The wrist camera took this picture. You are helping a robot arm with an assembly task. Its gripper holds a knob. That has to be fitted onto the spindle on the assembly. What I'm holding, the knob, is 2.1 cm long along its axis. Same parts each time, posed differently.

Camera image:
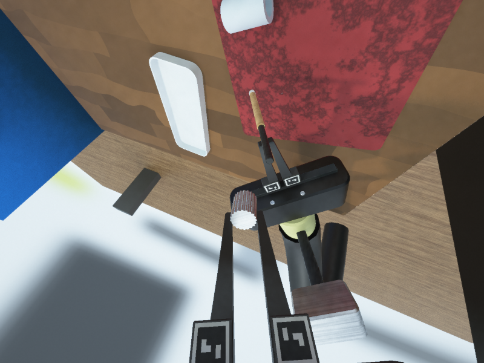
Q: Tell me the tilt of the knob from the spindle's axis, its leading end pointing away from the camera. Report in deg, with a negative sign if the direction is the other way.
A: +11

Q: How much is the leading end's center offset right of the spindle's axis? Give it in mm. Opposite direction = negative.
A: -21.0

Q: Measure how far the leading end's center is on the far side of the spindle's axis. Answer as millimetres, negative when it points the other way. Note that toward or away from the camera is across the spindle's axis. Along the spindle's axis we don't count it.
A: +19.9
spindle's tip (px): (270, 161)
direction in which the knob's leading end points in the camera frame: [0.08, -0.53, 0.85]

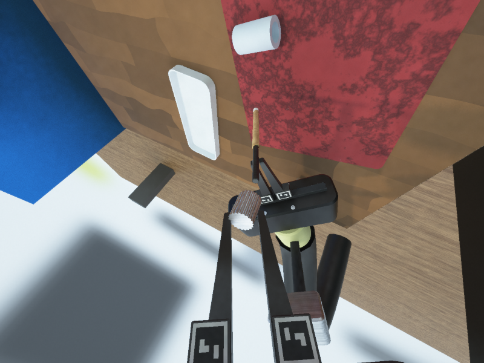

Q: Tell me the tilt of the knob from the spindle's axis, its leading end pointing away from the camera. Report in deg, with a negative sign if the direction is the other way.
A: +1

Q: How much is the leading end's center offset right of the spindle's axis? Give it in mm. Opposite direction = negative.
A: -3.8

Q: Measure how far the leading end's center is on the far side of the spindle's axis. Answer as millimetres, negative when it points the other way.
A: -2.3
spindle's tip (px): (255, 181)
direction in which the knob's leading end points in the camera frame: [0.32, -0.62, 0.72]

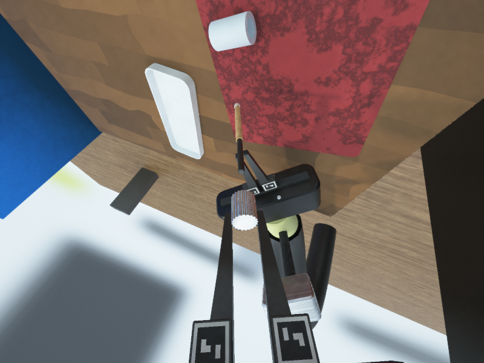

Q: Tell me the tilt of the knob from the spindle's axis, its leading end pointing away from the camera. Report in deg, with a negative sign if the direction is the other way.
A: 0

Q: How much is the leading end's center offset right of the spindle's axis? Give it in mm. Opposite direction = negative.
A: 0.0

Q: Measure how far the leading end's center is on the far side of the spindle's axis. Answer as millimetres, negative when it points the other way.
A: 0.0
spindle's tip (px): (241, 172)
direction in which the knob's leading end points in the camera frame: [-0.04, -0.67, 0.74]

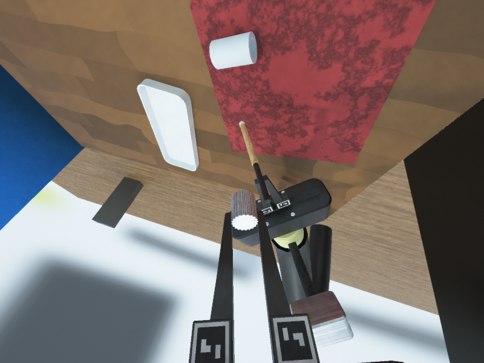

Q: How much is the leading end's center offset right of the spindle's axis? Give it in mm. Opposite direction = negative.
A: -17.3

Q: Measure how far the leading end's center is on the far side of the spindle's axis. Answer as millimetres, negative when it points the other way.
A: -22.4
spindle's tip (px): (268, 201)
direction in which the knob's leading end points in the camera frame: [-0.04, -0.67, 0.74]

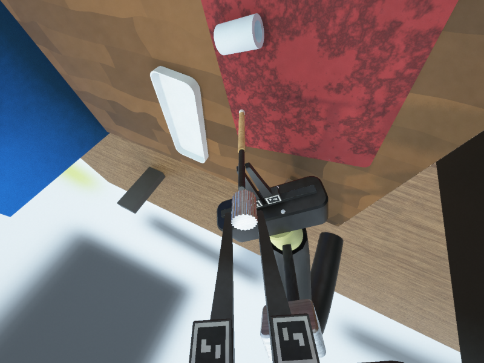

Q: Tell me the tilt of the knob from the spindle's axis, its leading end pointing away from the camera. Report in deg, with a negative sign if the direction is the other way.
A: 0

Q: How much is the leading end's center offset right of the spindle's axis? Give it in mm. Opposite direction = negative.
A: +1.7

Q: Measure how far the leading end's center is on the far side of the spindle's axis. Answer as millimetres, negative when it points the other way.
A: -0.8
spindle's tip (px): (241, 188)
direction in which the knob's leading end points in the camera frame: [0.00, -0.66, 0.75]

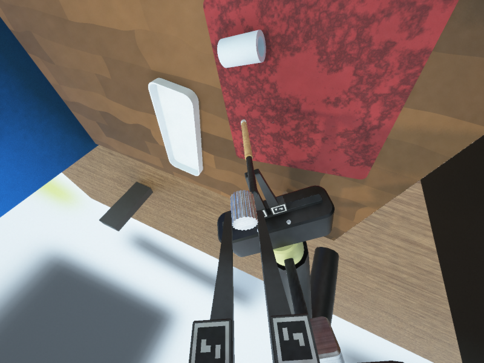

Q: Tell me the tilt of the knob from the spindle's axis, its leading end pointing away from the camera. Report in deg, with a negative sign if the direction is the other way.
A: -10

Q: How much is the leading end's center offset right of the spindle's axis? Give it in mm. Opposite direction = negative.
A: -8.6

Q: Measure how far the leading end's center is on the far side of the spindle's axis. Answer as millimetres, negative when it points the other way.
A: +0.1
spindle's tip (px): (254, 194)
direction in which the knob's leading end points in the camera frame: [-0.09, -0.73, 0.68]
